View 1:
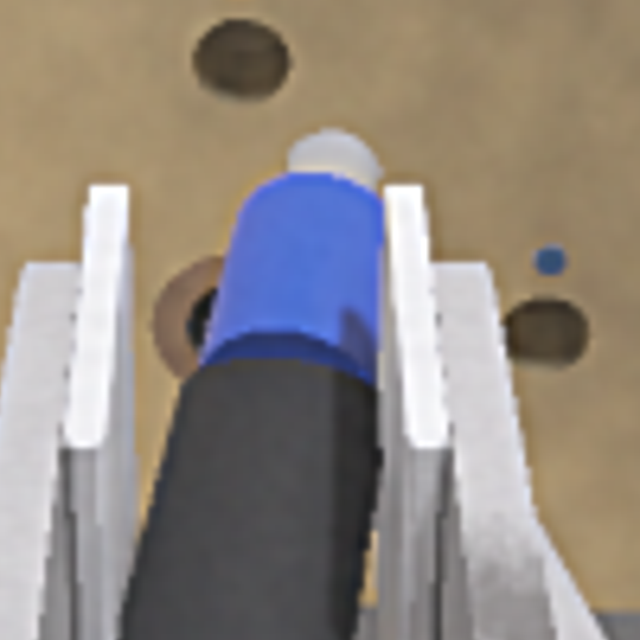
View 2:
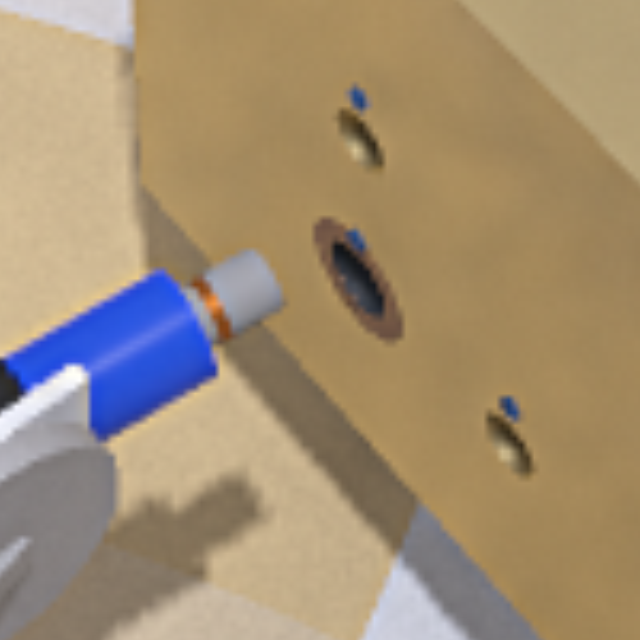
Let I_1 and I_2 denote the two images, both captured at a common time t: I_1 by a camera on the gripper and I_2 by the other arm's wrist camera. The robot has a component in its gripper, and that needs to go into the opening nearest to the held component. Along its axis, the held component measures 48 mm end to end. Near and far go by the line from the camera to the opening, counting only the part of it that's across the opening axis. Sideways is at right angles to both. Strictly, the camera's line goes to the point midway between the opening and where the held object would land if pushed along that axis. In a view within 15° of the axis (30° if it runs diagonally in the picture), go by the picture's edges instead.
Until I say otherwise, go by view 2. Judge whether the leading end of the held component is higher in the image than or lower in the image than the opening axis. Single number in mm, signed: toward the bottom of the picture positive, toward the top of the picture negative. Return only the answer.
5
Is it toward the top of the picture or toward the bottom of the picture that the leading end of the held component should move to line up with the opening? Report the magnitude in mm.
5 mm up
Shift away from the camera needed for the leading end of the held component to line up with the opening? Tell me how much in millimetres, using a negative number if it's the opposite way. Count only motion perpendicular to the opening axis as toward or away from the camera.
3
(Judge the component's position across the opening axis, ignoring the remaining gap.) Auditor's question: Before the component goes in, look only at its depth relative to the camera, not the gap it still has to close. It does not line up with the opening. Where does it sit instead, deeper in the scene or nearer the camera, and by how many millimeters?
Nearer the camera, 3 mm
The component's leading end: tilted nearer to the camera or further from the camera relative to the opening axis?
nearer
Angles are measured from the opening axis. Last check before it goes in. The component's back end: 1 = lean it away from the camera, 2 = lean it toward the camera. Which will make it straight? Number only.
2
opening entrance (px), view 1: (241, 62)
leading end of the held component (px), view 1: (333, 169)
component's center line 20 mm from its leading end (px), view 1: (285, 400)
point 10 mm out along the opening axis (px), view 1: (233, 147)
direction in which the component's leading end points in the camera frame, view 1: [0.14, -0.59, 0.80]
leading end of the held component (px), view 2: (266, 277)
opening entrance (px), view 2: (360, 141)
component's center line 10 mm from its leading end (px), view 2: (150, 344)
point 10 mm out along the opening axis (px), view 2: (256, 209)
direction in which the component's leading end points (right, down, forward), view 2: [0.84, -0.41, 0.36]
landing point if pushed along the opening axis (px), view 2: (405, 185)
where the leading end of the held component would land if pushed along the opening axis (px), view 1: (336, 55)
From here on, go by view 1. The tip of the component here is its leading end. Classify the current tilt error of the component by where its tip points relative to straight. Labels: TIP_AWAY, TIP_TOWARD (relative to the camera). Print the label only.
TIP_TOWARD
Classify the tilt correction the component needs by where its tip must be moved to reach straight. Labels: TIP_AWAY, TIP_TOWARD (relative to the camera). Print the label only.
TIP_AWAY
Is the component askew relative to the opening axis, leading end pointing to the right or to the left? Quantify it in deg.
6° right
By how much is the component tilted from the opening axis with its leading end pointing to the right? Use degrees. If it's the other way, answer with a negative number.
6
